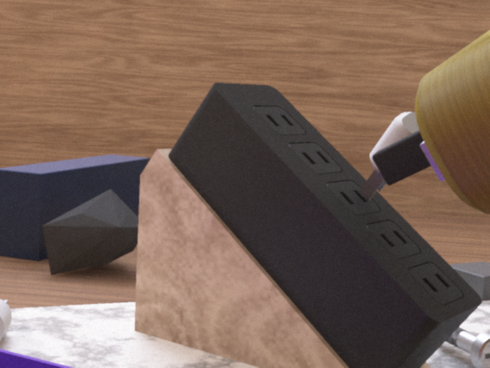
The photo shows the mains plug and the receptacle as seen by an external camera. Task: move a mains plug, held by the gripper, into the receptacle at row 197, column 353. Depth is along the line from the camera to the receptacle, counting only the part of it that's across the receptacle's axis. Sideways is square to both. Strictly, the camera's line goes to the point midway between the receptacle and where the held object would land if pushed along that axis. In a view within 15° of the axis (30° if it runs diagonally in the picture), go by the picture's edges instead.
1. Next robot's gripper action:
Tilt the mains plug's tail end 2° right and 11° away from the camera, pivoting on its tip. Twist it 12° clockwise, as seen from its tail end. Shift the mains plug 4.2 mm left and 9.7 mm towards the camera. Then push it straight in.

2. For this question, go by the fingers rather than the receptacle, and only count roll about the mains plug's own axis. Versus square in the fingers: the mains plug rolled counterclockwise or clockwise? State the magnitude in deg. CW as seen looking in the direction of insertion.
3° clockwise

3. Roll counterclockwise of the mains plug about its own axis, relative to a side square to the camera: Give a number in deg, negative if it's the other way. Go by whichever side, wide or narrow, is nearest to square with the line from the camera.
-8
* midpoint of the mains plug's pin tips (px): (369, 191)
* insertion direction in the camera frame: [-0.52, 0.73, 0.45]
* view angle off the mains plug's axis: 57°
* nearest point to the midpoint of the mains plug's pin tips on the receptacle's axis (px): (357, 192)
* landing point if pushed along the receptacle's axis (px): (365, 196)
